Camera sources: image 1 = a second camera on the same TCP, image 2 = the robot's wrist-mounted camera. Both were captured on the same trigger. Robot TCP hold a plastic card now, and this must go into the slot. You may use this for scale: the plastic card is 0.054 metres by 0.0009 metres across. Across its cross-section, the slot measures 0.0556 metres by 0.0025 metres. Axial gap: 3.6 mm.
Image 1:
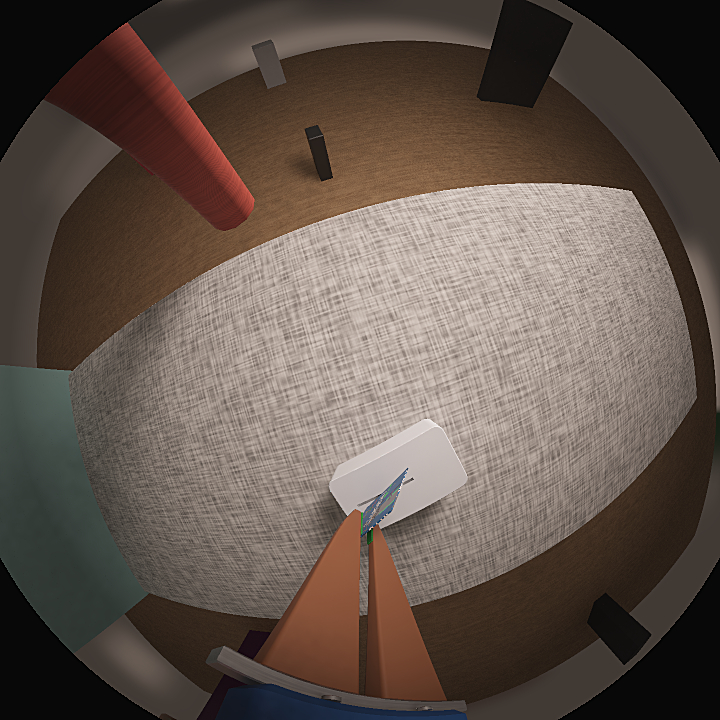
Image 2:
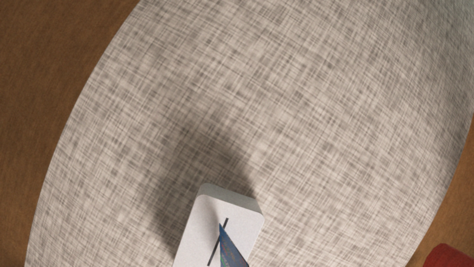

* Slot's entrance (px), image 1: (385, 493)
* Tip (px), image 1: (387, 489)
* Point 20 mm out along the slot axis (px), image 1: (385, 503)
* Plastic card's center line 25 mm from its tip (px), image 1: (381, 499)
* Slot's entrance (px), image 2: (217, 243)
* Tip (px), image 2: (220, 250)
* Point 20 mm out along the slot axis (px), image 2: (216, 253)
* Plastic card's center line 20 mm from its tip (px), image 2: (224, 259)
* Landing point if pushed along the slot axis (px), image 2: (220, 248)
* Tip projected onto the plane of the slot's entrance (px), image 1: (386, 487)
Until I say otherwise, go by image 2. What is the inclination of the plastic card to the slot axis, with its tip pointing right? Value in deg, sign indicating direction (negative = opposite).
-11.6
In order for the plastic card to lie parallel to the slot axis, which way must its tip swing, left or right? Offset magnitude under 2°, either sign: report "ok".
Right
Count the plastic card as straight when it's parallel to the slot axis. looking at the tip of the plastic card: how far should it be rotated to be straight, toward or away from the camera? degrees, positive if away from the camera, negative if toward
-6.1°
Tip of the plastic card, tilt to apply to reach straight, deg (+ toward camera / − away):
6.1°
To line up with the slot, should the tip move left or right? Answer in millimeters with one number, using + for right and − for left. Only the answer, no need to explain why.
-3
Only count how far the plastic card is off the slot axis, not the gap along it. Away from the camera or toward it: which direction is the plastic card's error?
Away from the camera.
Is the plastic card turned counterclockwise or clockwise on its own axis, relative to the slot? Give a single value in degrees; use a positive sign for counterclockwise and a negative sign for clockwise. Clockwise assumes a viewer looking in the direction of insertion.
20.4
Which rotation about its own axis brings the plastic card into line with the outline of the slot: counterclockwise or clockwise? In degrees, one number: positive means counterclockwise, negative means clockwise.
-20.4
